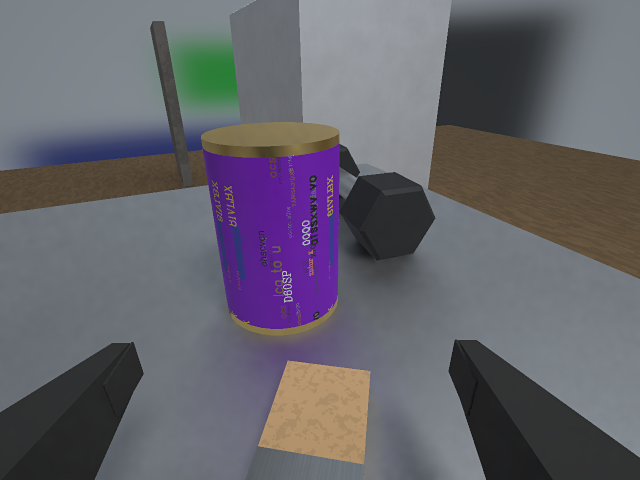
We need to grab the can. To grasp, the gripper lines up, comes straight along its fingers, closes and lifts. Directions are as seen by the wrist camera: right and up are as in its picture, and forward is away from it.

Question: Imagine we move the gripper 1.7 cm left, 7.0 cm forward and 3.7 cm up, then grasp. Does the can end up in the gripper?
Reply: No.
